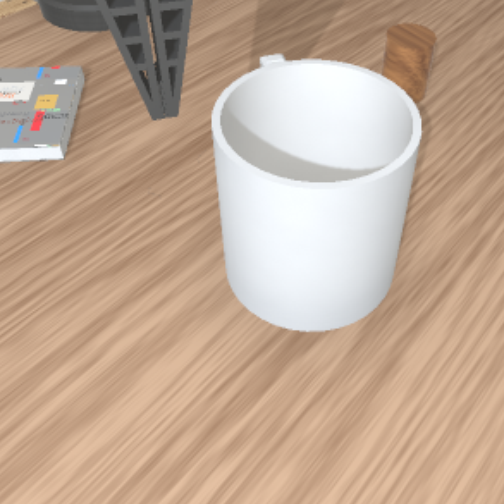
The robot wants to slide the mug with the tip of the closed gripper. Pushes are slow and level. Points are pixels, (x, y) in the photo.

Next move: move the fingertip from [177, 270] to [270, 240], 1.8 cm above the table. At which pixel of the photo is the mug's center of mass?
[308, 198]

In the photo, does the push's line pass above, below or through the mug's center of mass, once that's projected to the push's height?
Through it

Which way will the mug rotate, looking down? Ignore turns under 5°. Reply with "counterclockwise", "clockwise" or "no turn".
no turn
